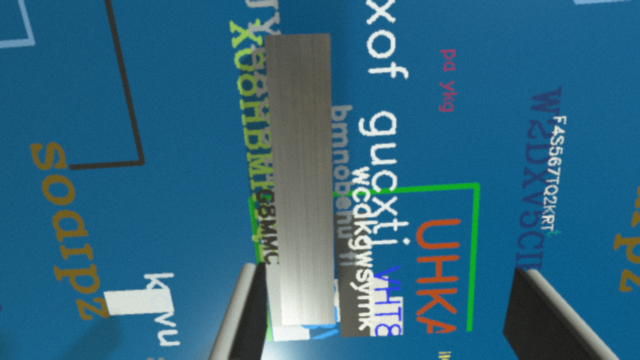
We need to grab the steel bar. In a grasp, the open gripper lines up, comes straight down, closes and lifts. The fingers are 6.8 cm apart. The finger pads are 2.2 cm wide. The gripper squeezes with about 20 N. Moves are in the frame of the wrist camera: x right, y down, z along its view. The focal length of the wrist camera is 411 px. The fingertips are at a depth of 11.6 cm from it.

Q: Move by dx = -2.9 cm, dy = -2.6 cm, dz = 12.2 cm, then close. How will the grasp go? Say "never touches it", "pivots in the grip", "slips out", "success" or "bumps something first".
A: success
